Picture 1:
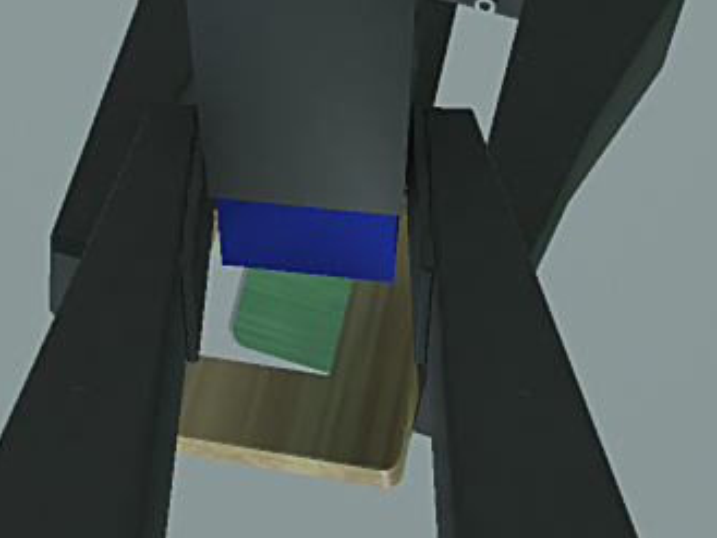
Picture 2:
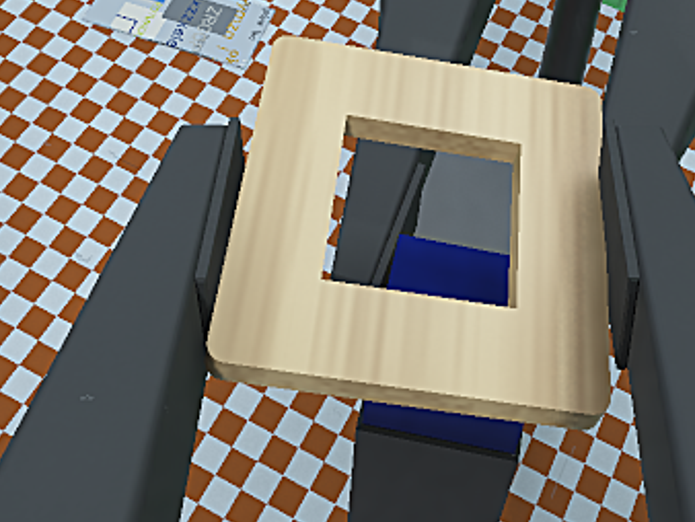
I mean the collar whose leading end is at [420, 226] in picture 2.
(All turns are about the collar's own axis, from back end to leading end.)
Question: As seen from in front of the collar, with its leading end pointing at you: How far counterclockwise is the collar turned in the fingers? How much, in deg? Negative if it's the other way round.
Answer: 4
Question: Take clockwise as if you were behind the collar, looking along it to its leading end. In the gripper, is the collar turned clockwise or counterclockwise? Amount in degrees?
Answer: 4 degrees clockwise
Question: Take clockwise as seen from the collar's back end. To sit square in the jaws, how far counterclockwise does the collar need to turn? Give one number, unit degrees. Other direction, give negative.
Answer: 4
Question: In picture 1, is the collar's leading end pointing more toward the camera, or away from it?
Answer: Toward
